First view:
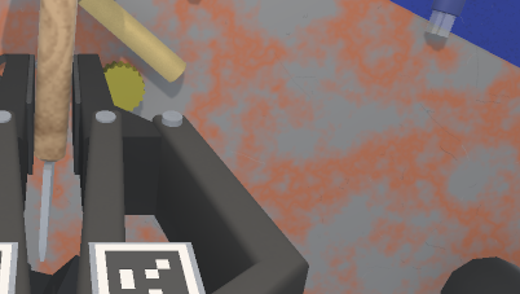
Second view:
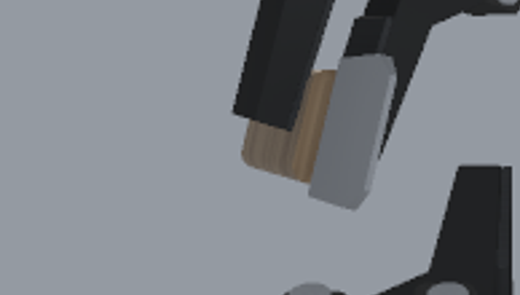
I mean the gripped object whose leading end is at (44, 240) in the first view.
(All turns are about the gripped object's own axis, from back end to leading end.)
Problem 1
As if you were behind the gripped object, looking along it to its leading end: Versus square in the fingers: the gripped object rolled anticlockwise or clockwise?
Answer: clockwise
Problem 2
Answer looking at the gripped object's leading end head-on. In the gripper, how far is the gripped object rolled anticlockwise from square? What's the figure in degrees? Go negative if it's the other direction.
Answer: +4
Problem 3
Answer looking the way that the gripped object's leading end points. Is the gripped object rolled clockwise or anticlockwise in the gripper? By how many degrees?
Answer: clockwise, 4°
